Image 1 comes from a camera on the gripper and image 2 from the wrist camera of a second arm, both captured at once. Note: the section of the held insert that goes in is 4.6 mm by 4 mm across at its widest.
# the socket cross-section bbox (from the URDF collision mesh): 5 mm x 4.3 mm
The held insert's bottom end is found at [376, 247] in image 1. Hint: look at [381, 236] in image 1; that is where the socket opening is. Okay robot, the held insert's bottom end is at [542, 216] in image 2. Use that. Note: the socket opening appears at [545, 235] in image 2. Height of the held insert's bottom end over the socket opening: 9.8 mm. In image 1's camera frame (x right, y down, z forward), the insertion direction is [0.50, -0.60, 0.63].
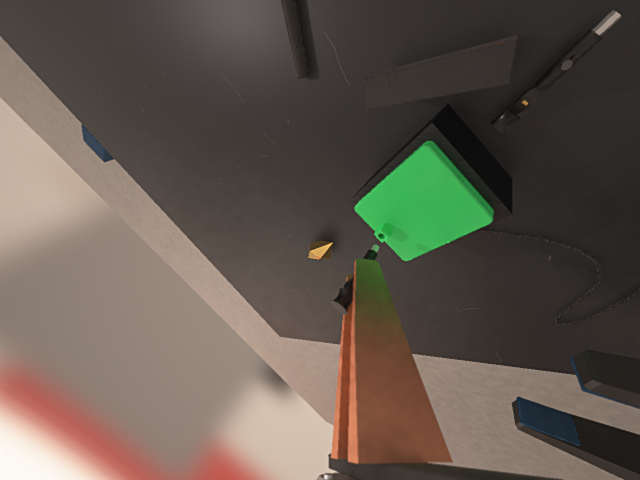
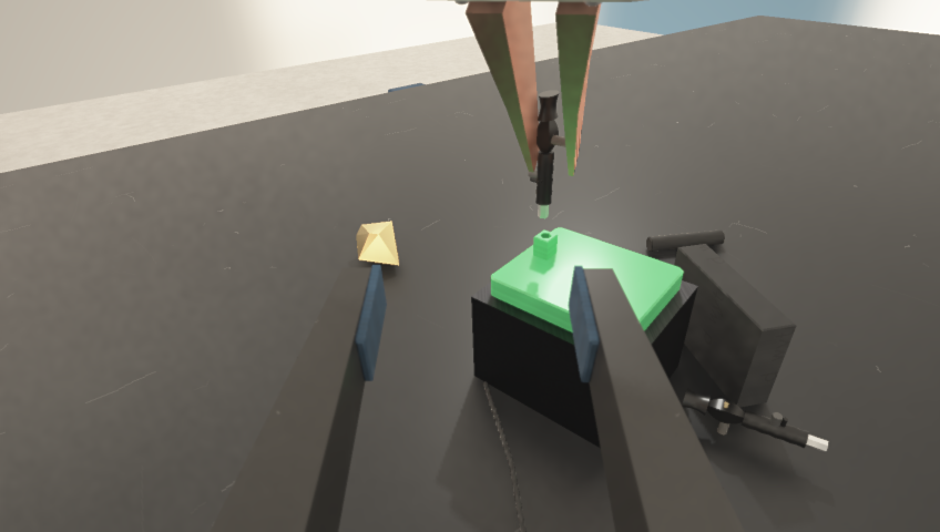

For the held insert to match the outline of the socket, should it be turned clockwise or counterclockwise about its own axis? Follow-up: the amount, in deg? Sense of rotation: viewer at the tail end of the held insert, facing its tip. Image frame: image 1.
Unclear from this view: probably between 12 deg clockwise and 22 deg counterclockwise. A closer look or another angle would help.
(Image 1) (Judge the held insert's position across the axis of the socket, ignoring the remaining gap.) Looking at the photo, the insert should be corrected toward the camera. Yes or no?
Yes
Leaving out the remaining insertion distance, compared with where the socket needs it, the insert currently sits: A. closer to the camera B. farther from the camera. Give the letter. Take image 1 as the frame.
B
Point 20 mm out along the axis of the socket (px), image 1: [370, 254]
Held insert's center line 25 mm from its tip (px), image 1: [361, 272]
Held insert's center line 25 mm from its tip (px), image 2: [545, 162]
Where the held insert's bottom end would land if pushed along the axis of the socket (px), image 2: [541, 235]
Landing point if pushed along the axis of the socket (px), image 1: [381, 238]
